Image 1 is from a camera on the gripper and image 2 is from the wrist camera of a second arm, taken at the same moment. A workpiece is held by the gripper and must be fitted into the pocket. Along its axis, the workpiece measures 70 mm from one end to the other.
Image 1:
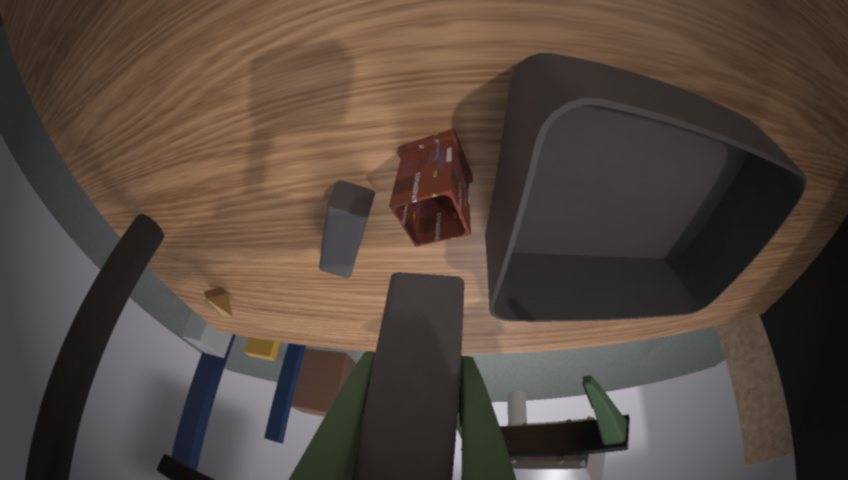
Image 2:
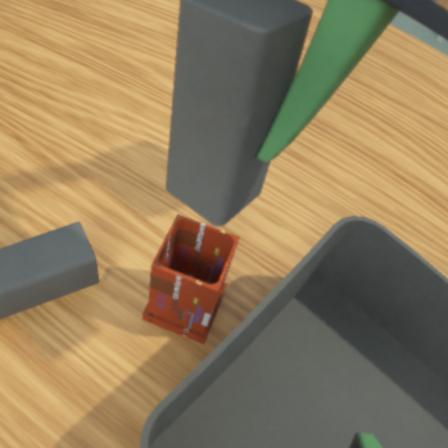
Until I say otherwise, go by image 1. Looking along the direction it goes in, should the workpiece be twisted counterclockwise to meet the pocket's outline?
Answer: Yes.
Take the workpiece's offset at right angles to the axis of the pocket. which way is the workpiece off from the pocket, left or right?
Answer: right
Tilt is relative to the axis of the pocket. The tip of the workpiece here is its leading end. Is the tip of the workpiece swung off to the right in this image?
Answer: Yes.
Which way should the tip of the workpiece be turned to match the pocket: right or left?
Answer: Left
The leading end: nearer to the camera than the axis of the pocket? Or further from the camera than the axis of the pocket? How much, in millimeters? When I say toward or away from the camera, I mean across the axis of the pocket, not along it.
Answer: 0.7 mm nearer
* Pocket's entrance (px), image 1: (431, 221)
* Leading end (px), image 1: (427, 293)
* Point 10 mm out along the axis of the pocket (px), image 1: (429, 237)
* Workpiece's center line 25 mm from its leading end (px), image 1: (420, 356)
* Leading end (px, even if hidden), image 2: (213, 189)
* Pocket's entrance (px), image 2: (197, 250)
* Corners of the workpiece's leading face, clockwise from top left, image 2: (163, 188), (209, 155), (262, 191), (218, 229)
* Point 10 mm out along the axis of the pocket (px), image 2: (200, 236)
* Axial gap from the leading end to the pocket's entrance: 38.5 mm
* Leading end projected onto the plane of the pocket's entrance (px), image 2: (200, 251)
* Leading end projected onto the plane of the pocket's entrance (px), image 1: (433, 220)
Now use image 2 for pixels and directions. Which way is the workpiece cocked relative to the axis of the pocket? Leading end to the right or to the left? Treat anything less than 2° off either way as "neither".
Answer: neither
